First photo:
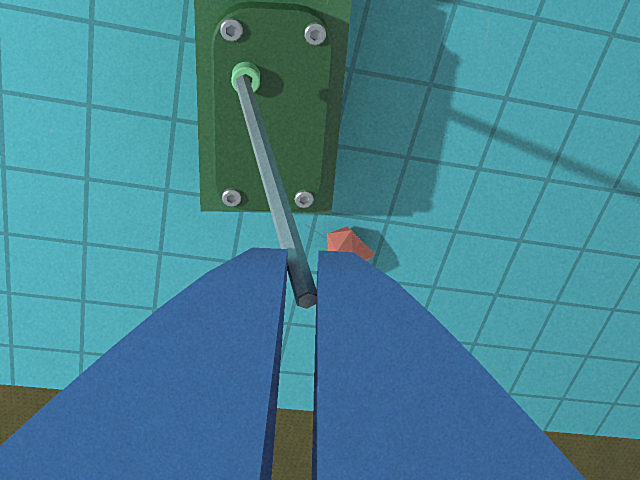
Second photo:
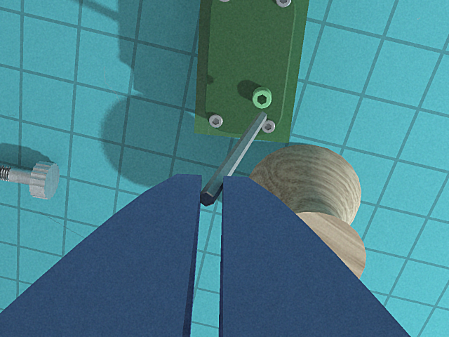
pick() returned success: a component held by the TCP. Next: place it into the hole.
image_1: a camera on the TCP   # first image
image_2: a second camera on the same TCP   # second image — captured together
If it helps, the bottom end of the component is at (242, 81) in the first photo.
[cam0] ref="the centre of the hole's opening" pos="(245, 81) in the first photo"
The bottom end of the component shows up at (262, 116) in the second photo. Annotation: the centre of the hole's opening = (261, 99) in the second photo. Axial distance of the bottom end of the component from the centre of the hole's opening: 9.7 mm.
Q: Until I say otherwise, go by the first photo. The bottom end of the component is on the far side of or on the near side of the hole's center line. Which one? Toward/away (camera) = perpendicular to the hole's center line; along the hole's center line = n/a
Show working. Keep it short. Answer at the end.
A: The first photo: tip at (242, 81), hole at (245, 81)
The second photo: tip at (262, 116), hole at (261, 99)
Let g be the gap along the axis, d the offset away from the first photo's camera, and s the offset to the right in the first photo
s ≈ -0.9 mm
In the first photo it looks 0.1 mm out along the axis: 0.34 g + 0.94 d + 0.01 s = 0.1
In the second photo it looks 6.3 mm out along the axis: 0.3 g - 0.95 d - 0.05 s = 6.3
Solving: g = 9.9 mm, d = -3.5 mm
=> near side
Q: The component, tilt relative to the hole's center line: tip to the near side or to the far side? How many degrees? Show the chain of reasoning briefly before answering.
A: Tip at (242, 81)
50 mm back along its center line: (275, 193)
If it were straight, that would be at (238, 173)
The difference has a component of 19.5 px to the far side
At about 4.56 px/mm, that's 19.5 / 4.56 = 4.3 mm
Its back end leans asin(4.3 / 50) = 5° that way, so its tip points to the near side
=> near side, 5°
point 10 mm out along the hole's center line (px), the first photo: (245, 95)
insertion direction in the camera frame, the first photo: [-0.08, -0.55, 0.83]
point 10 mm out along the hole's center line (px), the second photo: (261, 107)
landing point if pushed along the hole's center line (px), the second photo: (262, 107)
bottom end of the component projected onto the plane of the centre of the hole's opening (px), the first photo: (242, 68)
